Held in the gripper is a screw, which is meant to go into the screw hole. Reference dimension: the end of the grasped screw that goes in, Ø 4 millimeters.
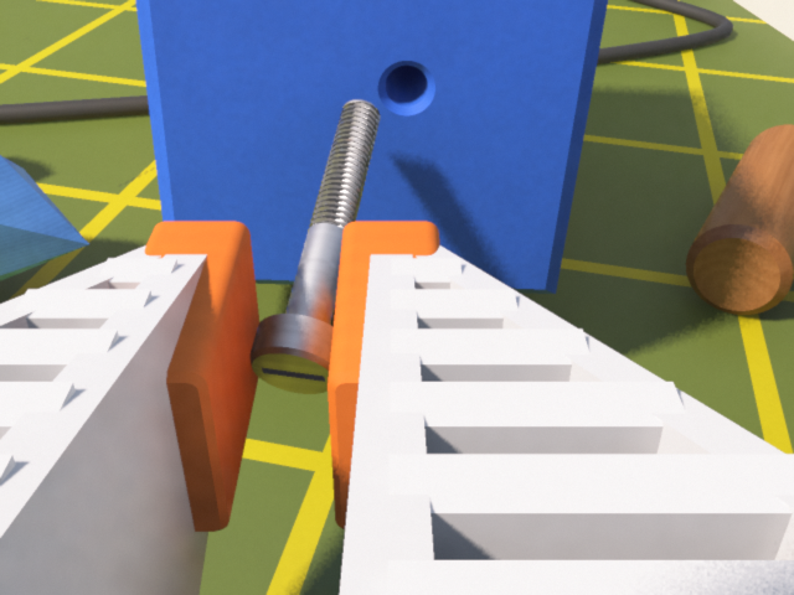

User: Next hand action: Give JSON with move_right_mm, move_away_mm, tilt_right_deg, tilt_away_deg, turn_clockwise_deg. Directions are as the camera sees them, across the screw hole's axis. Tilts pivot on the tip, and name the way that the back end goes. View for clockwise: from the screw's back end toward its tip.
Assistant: {"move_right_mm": 4.4, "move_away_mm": -1.5, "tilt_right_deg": 9, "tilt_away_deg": -23, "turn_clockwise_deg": 0}
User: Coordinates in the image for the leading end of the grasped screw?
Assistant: (361, 113)
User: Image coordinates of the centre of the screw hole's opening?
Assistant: (406, 88)
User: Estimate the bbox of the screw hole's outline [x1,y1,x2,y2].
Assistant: [385, 67, 428, 108]
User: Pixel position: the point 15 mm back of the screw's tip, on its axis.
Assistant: (330, 233)
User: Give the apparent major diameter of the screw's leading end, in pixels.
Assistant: 40
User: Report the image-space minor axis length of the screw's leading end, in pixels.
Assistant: 28
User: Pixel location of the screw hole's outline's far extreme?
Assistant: (405, 108)
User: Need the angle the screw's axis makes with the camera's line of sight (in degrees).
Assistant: 47
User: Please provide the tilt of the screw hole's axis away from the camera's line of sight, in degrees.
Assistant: 21
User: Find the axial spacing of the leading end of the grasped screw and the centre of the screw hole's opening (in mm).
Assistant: 3.1
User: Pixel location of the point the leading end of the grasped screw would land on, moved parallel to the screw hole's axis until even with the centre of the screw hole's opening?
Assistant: (362, 101)
